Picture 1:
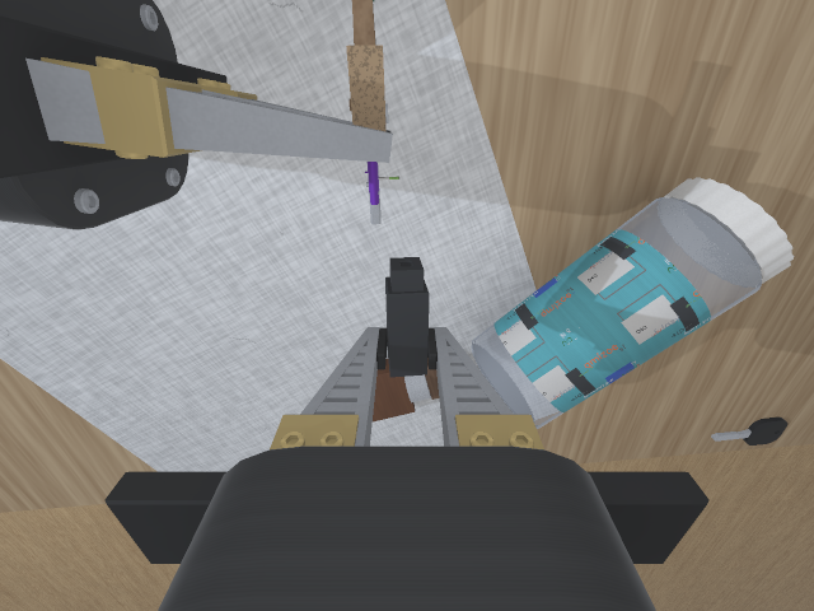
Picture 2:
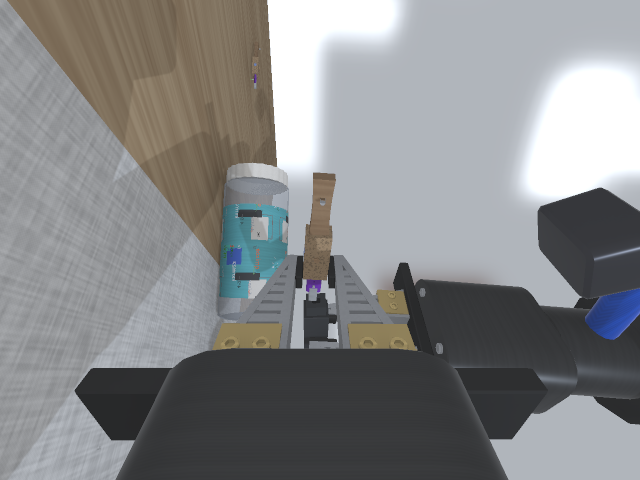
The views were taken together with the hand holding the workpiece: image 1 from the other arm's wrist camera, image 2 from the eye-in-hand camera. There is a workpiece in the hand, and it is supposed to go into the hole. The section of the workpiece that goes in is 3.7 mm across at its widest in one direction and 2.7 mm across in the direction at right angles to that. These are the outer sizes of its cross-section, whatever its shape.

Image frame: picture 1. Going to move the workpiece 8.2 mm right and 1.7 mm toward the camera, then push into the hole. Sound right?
No. Swing the workpiece's back end 3° away from the camera, pivoting on its tip. Twist it 3° counterclockwise, as seen from its back end. Then make that move, and slide it straight in.

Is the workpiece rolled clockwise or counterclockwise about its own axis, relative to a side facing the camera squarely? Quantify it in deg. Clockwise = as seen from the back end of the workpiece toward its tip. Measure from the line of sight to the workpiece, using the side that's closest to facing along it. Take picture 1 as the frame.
Can't tell exactly from this view: somewhere between 25° clockwise and 20° counterclockwise. I'd look again from closer, or from another side.

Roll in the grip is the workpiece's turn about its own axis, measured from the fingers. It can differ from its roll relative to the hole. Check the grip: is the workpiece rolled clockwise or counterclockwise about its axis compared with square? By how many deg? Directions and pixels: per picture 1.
Can't tell exactly from this view: somewhere between 20° clockwise and 12° counterclockwise. I'd look again from closer, or from another side.

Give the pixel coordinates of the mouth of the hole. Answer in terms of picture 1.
[406, 263]

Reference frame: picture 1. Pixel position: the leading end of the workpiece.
[376, 222]

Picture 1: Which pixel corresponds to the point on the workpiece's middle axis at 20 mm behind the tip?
[371, 143]

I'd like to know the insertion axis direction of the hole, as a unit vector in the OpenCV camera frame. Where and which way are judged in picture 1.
[0.00, 0.88, 0.48]

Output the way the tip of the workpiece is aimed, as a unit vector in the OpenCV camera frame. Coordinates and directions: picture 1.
[0.01, 0.85, 0.52]

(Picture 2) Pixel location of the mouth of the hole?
[316, 300]

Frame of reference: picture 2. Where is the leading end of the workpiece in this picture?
[312, 298]

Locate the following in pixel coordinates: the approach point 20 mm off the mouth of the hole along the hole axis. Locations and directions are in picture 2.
[316, 272]

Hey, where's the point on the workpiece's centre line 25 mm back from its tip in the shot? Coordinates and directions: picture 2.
[316, 259]

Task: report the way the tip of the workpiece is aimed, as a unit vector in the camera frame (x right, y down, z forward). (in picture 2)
[-0.08, 0.76, 0.64]

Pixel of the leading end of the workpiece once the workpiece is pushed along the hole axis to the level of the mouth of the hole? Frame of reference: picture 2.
[312, 313]

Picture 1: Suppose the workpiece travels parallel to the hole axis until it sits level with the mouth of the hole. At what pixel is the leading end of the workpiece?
[378, 261]

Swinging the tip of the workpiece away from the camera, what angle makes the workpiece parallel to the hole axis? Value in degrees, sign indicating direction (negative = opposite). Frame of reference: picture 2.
-1

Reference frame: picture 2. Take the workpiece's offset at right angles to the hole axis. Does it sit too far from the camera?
No.

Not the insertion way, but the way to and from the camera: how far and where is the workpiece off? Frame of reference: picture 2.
8.1 mm too close to the camera
